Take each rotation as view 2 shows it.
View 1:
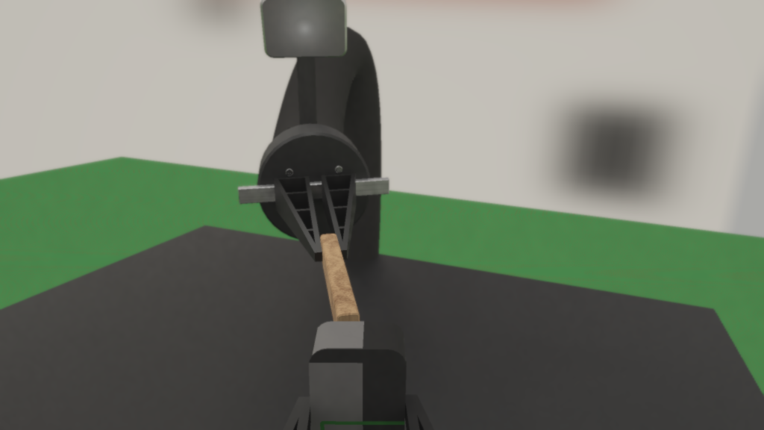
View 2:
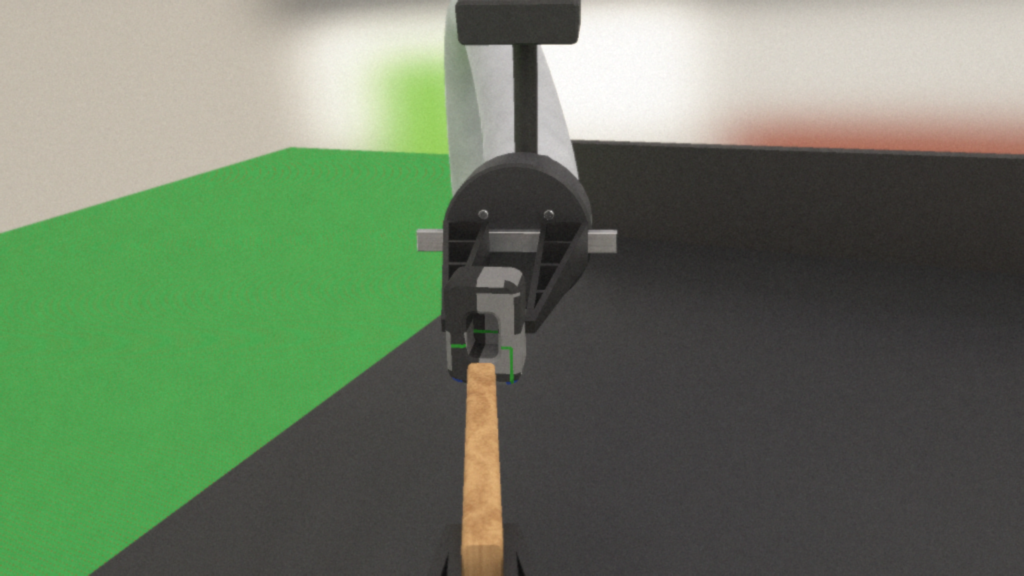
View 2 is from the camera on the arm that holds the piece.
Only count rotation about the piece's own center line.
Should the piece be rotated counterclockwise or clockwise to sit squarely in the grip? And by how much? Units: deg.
0°
